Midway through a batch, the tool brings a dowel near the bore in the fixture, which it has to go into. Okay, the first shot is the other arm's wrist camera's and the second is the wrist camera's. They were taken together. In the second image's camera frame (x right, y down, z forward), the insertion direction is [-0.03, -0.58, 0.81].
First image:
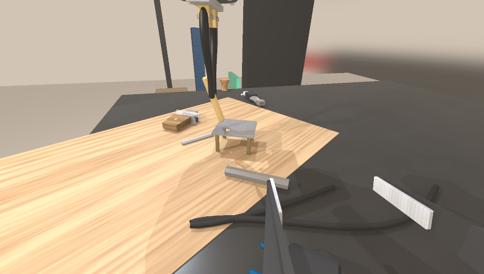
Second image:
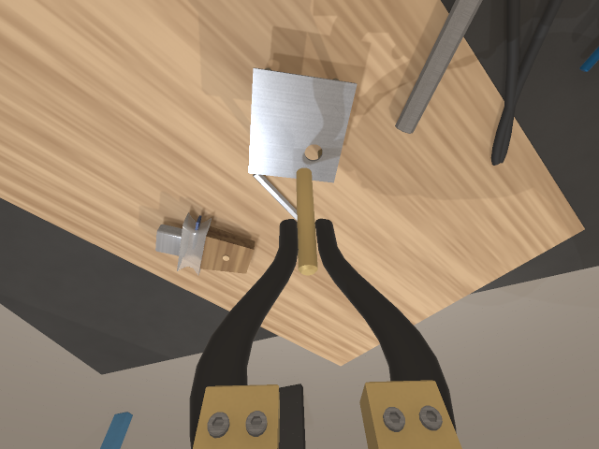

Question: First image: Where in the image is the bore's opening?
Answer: (226, 129)

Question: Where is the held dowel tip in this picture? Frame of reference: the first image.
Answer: (222, 120)

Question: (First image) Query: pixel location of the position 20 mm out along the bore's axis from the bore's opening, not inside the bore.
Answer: (226, 114)

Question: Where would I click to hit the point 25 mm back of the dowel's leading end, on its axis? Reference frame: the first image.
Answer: (215, 102)

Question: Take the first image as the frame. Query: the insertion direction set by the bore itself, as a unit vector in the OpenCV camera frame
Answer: [-0.02, 0.88, 0.47]

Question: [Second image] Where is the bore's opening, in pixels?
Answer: (313, 152)

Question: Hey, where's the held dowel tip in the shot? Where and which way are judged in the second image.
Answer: (303, 171)

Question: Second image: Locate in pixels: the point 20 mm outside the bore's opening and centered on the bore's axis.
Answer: (316, 169)

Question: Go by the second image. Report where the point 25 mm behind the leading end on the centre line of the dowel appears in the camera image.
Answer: (305, 210)

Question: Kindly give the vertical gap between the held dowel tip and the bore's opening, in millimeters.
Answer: 9.1

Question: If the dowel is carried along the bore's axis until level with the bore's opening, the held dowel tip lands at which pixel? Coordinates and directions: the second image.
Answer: (303, 164)

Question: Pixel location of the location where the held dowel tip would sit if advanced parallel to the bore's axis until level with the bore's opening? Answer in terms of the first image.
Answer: (222, 127)

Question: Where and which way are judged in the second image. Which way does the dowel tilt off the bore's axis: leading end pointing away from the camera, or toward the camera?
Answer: toward

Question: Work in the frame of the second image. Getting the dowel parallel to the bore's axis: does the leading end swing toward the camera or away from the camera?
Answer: away

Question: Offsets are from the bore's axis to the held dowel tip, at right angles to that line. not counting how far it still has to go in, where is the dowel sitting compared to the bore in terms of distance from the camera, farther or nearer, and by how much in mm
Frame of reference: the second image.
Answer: farther, 5.5 mm

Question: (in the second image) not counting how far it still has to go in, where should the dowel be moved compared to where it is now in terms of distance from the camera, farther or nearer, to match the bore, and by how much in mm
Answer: nearer, 5.5 mm

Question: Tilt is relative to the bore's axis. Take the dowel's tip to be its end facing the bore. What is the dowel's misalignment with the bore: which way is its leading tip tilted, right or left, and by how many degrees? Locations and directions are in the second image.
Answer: Right, 3 degrees

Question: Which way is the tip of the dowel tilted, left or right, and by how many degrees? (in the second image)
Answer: Right, 3 degrees

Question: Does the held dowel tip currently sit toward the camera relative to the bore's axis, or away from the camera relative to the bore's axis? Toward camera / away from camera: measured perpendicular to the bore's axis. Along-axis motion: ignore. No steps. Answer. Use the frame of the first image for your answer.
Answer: away

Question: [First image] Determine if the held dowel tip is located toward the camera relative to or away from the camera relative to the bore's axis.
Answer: away
